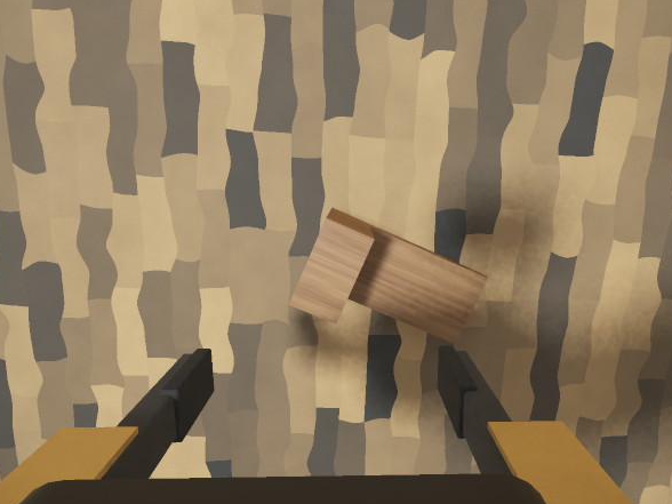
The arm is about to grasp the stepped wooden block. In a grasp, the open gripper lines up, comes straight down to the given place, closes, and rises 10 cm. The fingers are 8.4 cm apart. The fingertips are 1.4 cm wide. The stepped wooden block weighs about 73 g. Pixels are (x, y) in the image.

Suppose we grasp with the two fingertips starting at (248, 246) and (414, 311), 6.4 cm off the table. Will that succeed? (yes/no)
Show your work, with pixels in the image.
Way in: clear.
The fingers overlap it by 0.5 cm from their tips.
Width at the pads: 2.3 cm
Once gripped, the pads press on it head-on.
Weight: about 73 g
Center of mass: (368, 269), 2.1 cm horizontally from the middle of where it's gripped
The pads can hold that.
Answer: yes
